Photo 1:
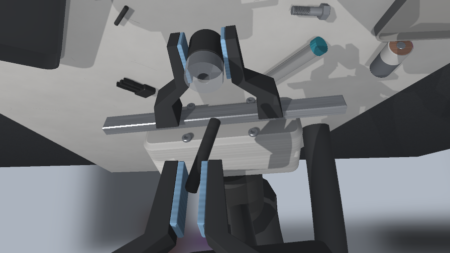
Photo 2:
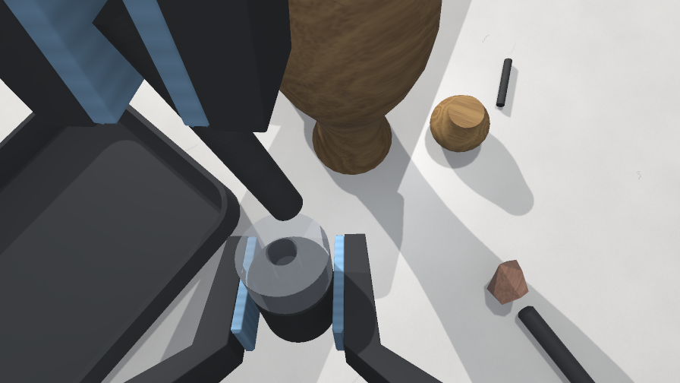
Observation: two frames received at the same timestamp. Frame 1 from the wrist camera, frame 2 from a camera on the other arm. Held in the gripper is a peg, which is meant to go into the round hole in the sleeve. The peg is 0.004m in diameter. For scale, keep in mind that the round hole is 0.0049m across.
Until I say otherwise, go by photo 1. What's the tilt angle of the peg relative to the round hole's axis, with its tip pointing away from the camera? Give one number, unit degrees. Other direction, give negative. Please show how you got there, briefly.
If it were straight, the peg would be seen about 49° from end-on
It's seen about 56° from end-on
Its back end leans 56 - 49 = 7° away from the camera, so its tip points toward the camera
So: -7
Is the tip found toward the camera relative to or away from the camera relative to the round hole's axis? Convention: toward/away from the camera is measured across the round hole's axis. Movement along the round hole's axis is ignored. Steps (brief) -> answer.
Photo 1: tip at x=215, y=121, round hole at x=203, y=78
Photo 2: tip at x=287, y=205, round hole at x=282, y=251
Let g be the gap along the axis, d the offset away from photo 1's camera, and s the offset to the right in photo 1
s ≈ 5.1 mm
In photo 1 it looks 14.3 mm out along the axis: 0.64 g + 0.77 d - 0.03 s = 14.3
In photo 2 it looks 4.8 mm out along the axis: 0.51 g - 0.7 d - 0.5 s = 4.8
Solving: g = 18.8 mm, d = 3.2 mm
So: Away
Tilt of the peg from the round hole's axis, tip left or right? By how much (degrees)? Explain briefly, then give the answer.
Tip at x=215, y=121
20 mm back along its center line: x=197, y=171
If it were straight, that would be at x=213, y=170
The difference has a component of 16.2 px left
At about 3.27 px/mm, that's 16.2 / 3.27 = 5.0 mm
Its back end leans asin(5.0 / 20) = 14° that way, so its tip points right
So: Right, 14 degrees
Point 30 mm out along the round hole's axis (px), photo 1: x=198, y=140
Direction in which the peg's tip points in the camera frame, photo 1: [0.26, -0.79, 0.55]
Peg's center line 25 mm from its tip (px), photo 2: x=131, y=21
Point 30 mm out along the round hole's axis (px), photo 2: x=231, y=109
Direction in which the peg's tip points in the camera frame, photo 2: [0.32, 0.53, 0.78]
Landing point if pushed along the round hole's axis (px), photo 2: x=306, y=275
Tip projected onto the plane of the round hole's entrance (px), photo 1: x=216, y=85
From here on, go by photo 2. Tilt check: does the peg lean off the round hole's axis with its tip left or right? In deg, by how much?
Right, 16 degrees
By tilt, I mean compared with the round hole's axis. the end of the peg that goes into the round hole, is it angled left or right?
right
